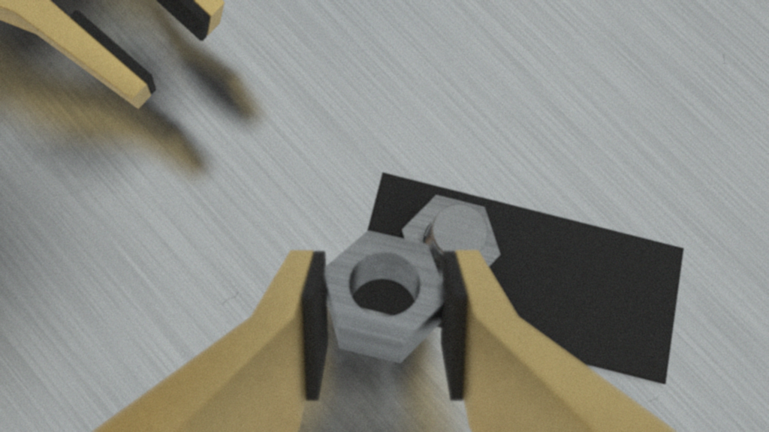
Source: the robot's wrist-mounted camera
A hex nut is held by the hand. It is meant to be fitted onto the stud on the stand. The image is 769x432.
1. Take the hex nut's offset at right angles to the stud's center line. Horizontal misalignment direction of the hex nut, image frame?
left
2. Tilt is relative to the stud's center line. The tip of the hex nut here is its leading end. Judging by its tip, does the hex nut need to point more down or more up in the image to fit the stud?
up
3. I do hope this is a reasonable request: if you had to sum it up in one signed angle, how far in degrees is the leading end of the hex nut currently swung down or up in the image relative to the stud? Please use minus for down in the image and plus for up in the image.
-19°
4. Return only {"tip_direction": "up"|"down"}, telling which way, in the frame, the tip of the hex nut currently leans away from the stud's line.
{"tip_direction": "down"}
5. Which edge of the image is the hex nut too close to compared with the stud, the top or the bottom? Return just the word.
bottom
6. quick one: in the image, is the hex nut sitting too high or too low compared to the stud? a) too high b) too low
b
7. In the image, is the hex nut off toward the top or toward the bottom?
Bottom
